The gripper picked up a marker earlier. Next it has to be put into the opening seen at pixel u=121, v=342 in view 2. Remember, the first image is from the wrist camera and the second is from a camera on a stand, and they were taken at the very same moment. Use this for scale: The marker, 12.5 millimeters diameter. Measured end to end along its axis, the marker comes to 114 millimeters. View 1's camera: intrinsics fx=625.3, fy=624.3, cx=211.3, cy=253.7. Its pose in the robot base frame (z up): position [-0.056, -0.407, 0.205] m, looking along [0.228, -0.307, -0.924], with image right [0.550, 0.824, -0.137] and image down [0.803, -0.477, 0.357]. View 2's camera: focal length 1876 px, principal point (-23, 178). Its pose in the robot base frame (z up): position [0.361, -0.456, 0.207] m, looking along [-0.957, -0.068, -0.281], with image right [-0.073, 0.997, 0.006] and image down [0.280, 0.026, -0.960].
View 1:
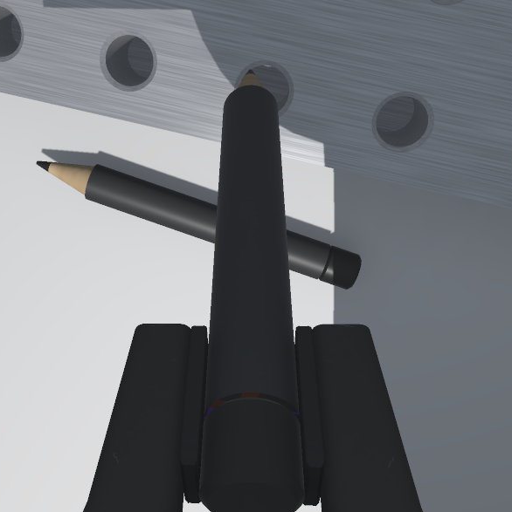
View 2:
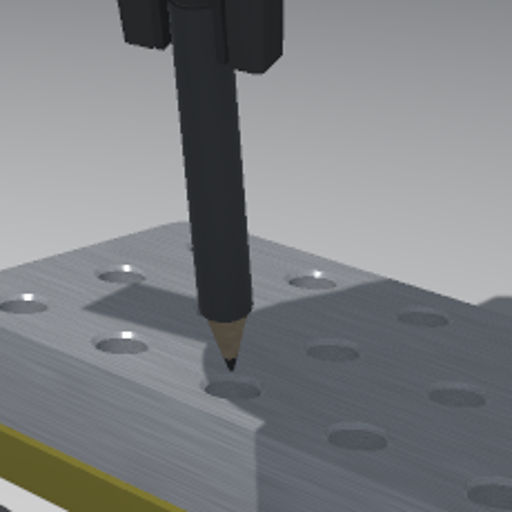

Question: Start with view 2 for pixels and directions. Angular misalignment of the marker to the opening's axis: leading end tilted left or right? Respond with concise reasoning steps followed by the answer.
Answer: Leading end at (231, 369)
50 mm back along its center line: (216, 199)
If it were straight, that would be at (241, 164)
The difference has a component of 25.1 px left
At about 4.52 px/mm, that's 25.1 / 4.52 = 5.6 mm
Its back end leans asin(5.6 / 50) = 6° that way, so its leading end points right
Answer: right

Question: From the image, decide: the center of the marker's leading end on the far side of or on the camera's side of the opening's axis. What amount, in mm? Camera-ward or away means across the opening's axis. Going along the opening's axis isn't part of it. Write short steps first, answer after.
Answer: View 2: leading end at (231, 369), opening at (121, 342)
View 1: leading end at (250, 71), opening at (128, 61)
Let g be the gap along the axis, d the offset away from view 2's camera, and s the offset to the right in view 2
s ≈ 26.3 mm
In view 2 it looks -5.4 mm out along the axis: 0.93 g + 0.36 d - 0.01 s = -5.4
In view 1 it looks 10.1 mm across the axis (down is positive): -0.96 d - 0.29 s = 10.1
Solving: g = 1.6 mm, d = -18.5 mm
Answer: camera's side, 18.5 mm

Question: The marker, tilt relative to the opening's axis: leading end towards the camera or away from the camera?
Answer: away
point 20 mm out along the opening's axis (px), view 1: (105, 67)
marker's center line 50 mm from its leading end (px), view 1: (250, 187)
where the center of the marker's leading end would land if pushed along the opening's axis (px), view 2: (231, 376)
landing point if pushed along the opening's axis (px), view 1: (250, 71)

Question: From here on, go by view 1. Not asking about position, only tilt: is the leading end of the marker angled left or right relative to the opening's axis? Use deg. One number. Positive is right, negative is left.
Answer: -5

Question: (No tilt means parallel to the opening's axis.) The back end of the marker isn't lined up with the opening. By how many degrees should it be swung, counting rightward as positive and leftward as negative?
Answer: -5°

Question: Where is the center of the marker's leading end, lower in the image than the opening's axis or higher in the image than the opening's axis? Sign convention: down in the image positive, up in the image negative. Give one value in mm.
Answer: 2.1

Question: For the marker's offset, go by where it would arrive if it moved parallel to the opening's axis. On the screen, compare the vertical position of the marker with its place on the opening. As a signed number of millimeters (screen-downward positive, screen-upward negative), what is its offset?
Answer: +2.1 mm
